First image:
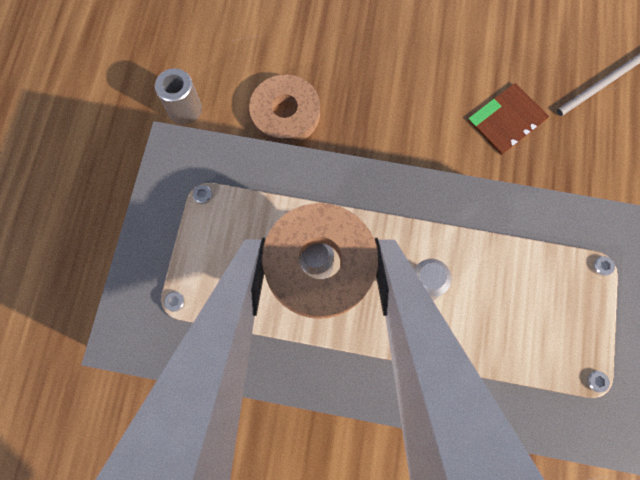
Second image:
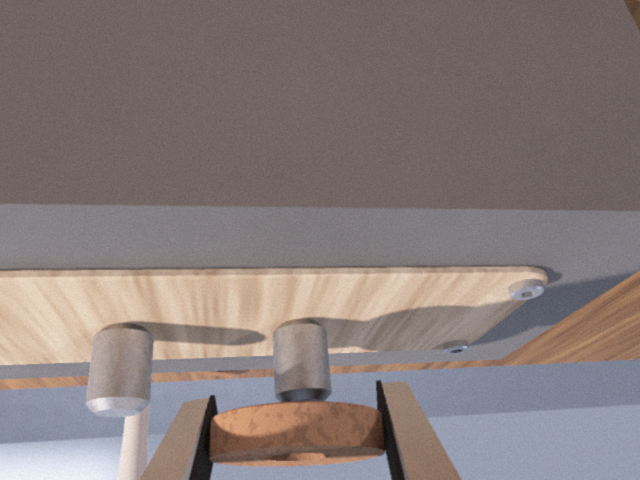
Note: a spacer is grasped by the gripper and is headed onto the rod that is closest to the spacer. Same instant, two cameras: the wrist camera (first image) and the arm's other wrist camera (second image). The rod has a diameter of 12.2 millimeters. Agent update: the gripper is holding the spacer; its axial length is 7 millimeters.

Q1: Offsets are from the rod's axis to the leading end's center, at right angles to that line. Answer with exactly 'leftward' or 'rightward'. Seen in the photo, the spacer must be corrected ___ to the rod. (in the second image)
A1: rightward
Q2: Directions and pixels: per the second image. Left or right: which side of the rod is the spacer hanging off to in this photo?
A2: left
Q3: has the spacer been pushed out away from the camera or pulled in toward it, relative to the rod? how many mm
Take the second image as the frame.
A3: pulled in toward the camera, 4 mm
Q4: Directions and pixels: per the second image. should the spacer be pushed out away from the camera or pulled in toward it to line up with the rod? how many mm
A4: pushed out away from the camera, 4 mm
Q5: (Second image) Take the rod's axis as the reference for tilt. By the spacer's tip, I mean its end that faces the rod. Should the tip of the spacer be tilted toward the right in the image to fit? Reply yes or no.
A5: no
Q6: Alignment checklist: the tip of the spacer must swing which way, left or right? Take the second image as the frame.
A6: left
